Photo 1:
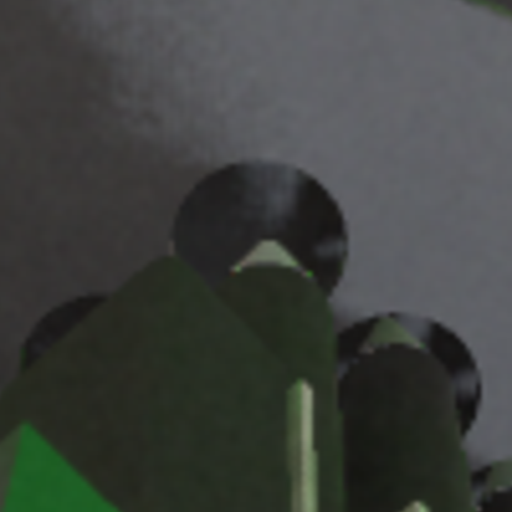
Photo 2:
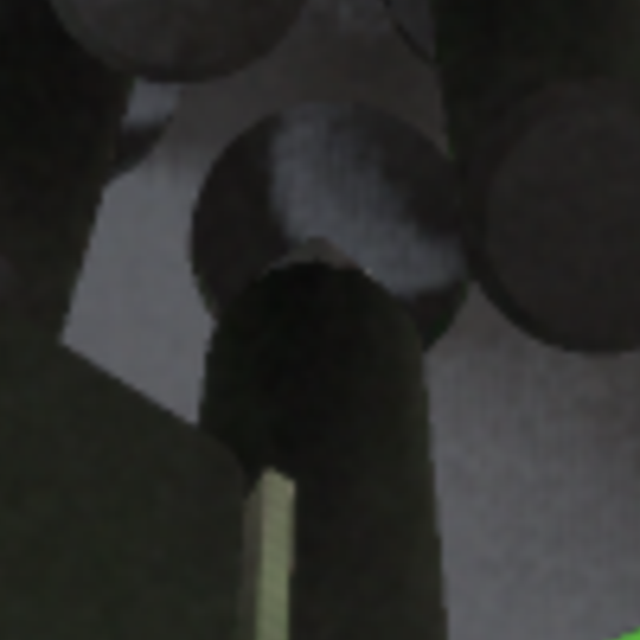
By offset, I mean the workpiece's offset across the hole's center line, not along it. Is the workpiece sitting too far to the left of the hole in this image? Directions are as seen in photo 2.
Yes

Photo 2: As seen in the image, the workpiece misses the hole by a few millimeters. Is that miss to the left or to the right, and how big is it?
To the left, 0.9 mm

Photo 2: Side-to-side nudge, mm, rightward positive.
0.9 mm
